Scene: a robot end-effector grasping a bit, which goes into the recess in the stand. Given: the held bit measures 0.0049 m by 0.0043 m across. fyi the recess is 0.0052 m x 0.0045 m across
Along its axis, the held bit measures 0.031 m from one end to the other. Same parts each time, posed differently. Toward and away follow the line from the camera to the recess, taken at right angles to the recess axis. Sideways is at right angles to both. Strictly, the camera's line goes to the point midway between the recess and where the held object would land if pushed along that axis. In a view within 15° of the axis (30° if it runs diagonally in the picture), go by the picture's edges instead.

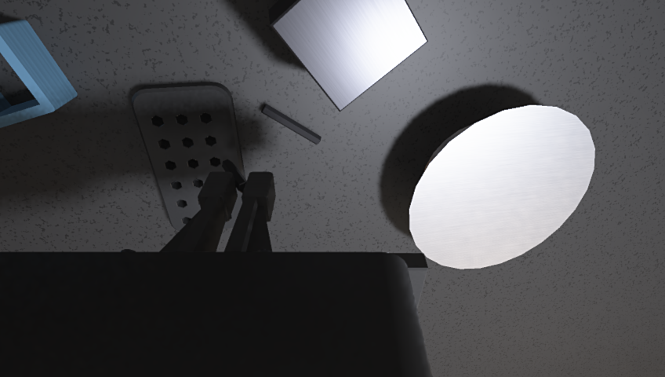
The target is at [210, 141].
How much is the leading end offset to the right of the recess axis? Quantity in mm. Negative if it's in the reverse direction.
9
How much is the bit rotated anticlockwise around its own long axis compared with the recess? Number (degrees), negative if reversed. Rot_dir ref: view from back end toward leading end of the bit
-17
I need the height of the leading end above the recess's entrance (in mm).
9 mm

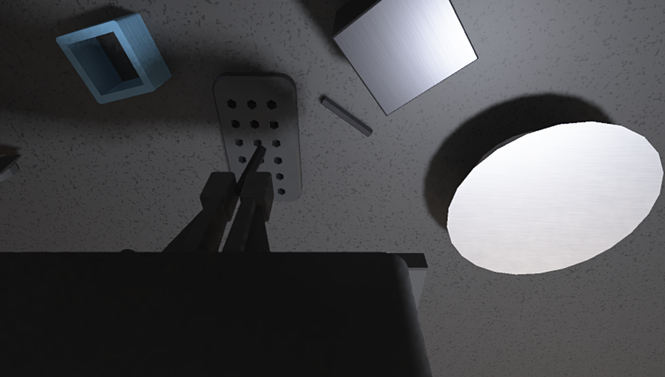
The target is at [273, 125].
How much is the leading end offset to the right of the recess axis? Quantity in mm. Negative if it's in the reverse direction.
-1
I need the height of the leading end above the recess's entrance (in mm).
28 mm

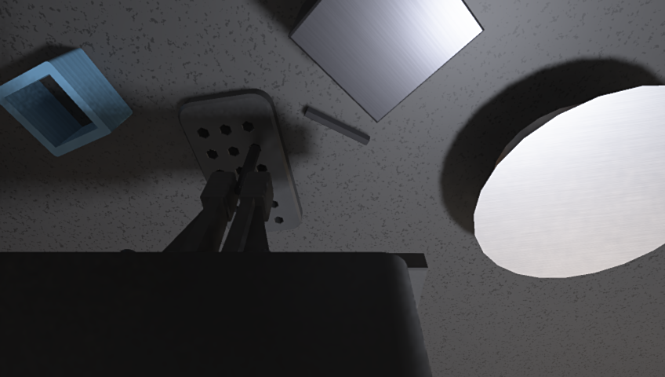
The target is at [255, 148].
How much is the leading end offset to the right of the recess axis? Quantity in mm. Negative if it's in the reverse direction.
0
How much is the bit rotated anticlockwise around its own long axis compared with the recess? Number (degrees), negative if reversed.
-9
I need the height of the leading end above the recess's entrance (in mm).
0 mm

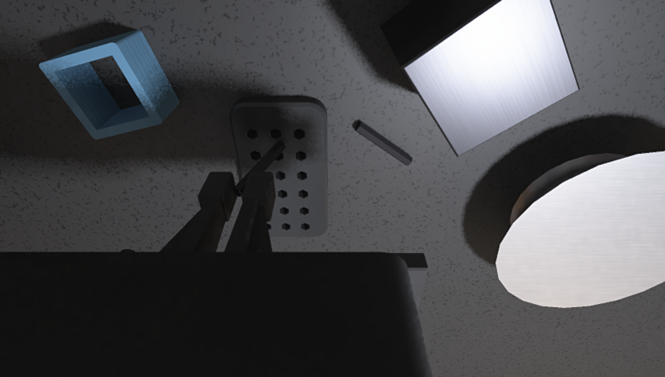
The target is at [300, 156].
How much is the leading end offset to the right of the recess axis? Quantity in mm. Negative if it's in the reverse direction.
-9
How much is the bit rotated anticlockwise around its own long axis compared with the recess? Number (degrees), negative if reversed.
16
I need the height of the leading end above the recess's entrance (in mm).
1 mm

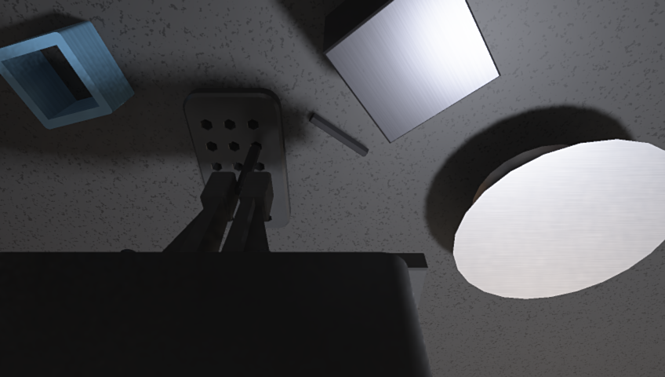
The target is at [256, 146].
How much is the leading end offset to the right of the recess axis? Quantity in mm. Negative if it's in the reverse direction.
0
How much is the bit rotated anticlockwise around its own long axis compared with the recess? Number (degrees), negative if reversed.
0
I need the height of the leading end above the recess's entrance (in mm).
2 mm

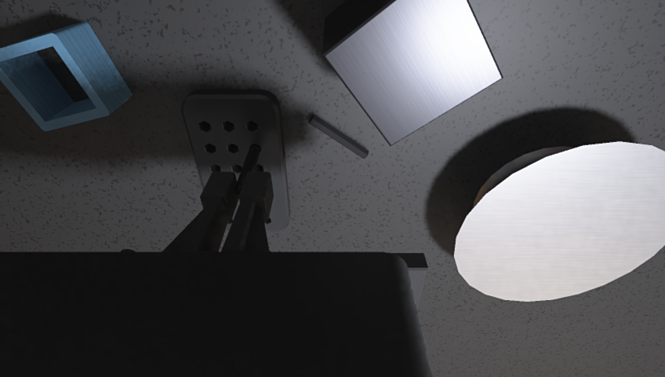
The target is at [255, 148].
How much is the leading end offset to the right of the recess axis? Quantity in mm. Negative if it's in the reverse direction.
0
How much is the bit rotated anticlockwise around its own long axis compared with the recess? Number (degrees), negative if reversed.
0
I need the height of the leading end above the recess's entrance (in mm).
0 mm

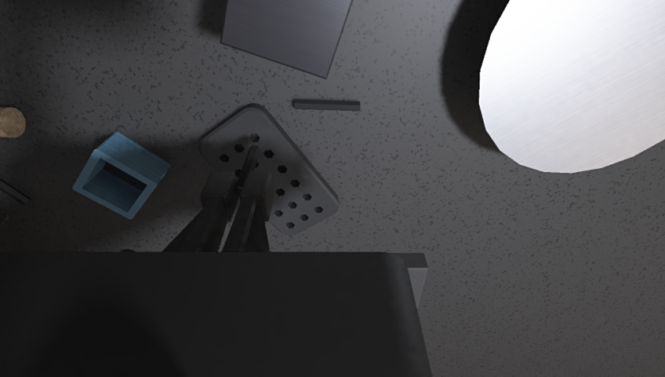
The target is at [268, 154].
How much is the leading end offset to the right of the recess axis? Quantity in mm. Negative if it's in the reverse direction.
-7
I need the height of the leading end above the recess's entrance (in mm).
15 mm

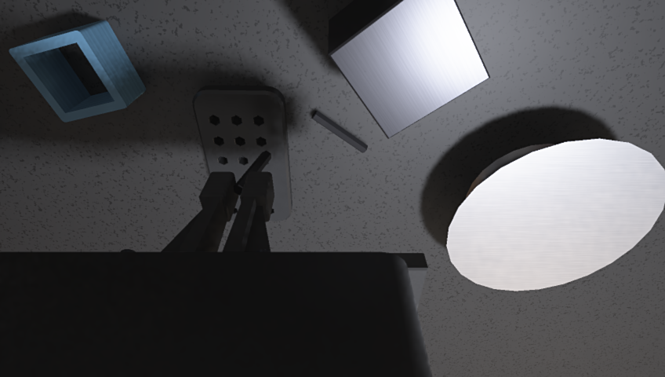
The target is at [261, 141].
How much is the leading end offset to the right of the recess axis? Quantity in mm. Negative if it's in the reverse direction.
4
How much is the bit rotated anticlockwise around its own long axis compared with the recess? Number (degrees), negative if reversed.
-2
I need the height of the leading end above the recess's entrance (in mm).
11 mm
